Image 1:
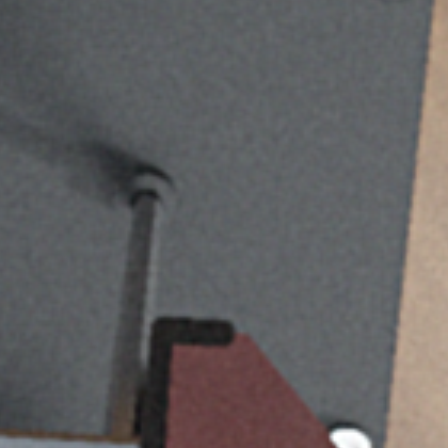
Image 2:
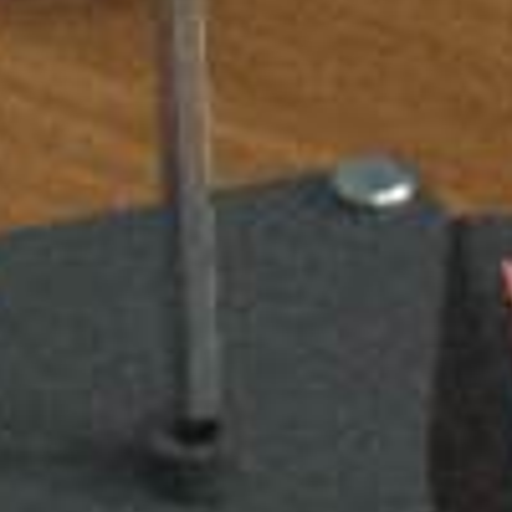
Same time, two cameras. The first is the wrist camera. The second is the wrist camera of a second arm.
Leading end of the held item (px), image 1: x=148, y=208
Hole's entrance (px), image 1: x=146, y=204
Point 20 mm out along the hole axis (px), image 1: x=155, y=260
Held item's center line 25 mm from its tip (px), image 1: x=140, y=280
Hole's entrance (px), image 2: x=192, y=428
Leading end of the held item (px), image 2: x=195, y=407
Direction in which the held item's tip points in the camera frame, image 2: [0.08, 0.79, 0.61]
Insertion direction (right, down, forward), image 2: [0.00, 0.81, 0.58]
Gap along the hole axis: 1.8 mm
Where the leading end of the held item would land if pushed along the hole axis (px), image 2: x=194, y=427
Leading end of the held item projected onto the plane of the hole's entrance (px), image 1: x=147, y=203
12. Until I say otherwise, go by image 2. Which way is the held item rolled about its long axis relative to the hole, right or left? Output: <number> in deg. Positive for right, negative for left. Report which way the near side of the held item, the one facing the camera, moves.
0.0
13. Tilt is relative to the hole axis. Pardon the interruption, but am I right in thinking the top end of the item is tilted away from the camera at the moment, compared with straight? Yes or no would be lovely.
No
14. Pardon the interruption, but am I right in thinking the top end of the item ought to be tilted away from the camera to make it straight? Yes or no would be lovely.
Yes
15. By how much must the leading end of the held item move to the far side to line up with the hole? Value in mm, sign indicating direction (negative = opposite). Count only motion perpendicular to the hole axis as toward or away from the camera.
-0.2
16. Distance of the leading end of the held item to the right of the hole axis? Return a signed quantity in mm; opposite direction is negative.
0.1
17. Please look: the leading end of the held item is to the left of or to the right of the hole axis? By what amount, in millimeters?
0.1 mm right
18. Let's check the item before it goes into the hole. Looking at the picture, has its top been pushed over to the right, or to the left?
Left
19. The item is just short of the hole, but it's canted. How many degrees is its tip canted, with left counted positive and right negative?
-4.3°
